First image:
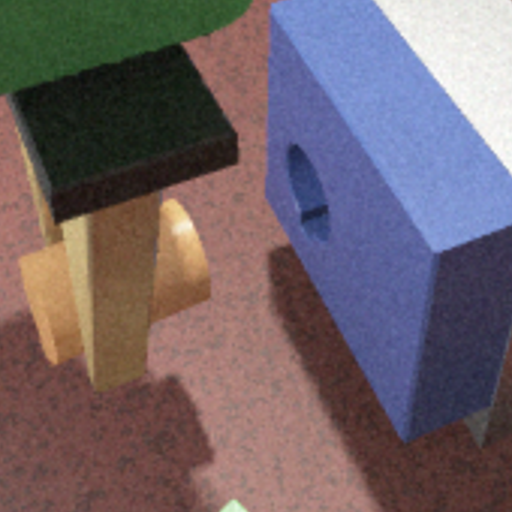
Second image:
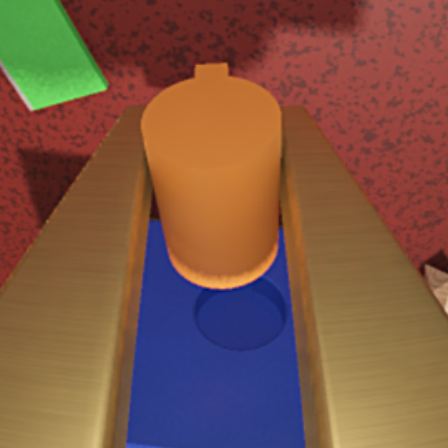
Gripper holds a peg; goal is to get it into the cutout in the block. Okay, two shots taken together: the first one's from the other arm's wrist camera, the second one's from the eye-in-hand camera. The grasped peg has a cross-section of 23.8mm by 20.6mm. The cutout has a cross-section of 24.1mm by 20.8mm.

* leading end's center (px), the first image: (188, 249)
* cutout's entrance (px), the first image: (306, 193)
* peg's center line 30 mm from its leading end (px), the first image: (43, 308)
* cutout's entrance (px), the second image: (240, 308)
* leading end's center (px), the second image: (222, 241)
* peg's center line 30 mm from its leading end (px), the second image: (211, 122)
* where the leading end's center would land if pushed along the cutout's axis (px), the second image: (221, 311)
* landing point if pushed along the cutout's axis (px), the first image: (316, 204)
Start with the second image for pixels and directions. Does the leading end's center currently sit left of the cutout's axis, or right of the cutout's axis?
left
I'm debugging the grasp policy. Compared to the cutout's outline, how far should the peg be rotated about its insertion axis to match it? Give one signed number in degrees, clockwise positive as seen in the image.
4°
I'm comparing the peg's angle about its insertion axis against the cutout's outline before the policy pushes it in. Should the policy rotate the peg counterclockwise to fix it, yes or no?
No.
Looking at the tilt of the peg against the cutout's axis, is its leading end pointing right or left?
right
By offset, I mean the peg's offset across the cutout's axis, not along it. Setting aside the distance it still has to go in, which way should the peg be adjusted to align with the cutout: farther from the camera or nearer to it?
Farther
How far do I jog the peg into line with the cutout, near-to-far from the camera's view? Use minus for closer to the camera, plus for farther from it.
+1 mm
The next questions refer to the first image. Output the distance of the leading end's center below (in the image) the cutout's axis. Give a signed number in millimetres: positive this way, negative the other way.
3
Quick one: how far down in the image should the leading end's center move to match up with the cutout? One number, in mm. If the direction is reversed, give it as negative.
-3
